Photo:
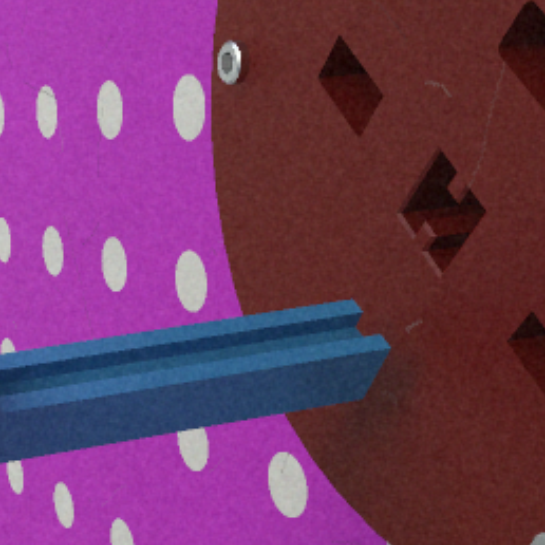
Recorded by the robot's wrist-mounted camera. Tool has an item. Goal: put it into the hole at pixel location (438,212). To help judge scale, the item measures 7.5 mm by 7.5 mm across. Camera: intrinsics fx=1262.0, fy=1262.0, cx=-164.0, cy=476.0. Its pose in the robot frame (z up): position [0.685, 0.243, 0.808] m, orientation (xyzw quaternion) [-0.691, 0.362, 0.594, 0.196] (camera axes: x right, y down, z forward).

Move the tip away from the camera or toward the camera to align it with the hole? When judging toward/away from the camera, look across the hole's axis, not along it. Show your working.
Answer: Tip at (357, 349), hole at (438, 212)
Gap along the axis ≈ 5.5 mm
Pushed straight in, it lands at (403, 342)
Its miss has a component of 48.5 px away from the camera
Scale that way ≈ 6.68 px/mm
Offset = 48.5 / 6.68 = 7.3 mm
Answer: Toward

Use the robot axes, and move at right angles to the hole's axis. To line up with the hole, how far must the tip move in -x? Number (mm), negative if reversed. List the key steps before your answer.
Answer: Move down in the image ≈ -12.5 mm, along [-0.78, -0.63, 0.00]
Move away from the camera ≈ -7.3 mm, along [-0.63, 0.78, 0.00]
x: -12.5 × -0.78 + -7.3 × -0.63 = 14.3 mm
Answer: -14.3

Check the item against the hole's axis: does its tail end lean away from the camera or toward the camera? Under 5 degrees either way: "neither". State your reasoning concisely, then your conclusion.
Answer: Tip at (357, 349)
30 mm back along its center line: (96, 392)
If it were straight, that would be at (94, 390)
The difference has a component of 1.6 px toward the camera
At about 4.3 px/mm, that's 1.6 / 4.3 = 0.4 mm
Its tail end leans asin(0.4 / 30) = 1° that way, so its tip points away from the camera
Answer: neither

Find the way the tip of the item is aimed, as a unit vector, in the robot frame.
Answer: [0.00, 0.01, -1.00]

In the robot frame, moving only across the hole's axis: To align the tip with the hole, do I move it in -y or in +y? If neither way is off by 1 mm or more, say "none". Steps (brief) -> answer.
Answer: Move down in the image ≈ -12.5 mm, along [-0.78, -0.63, 0.00]
Move away from the camera ≈ -7.3 mm, along [-0.63, 0.78, 0.00]
y: -12.5 × -0.63 + -7.3 × 0.78 = 2.2 mm
Answer: +y

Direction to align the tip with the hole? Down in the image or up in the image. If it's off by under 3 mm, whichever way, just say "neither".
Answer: Up

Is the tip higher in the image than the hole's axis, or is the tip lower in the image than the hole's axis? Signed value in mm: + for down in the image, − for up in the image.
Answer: 12.5

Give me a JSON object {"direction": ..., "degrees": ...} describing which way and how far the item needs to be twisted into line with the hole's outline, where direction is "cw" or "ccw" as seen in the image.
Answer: {"direction": "cw", "degrees": 7}

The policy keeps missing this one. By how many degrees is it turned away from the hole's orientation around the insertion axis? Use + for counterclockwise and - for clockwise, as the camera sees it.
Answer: 7°

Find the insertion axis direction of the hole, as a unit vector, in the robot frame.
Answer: [0.00, 0.00, -1.00]

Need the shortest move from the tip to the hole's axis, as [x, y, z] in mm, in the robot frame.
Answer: [14.3, 2.2, 0.0]
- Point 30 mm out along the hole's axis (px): (164, 249)
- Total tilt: 1 degree
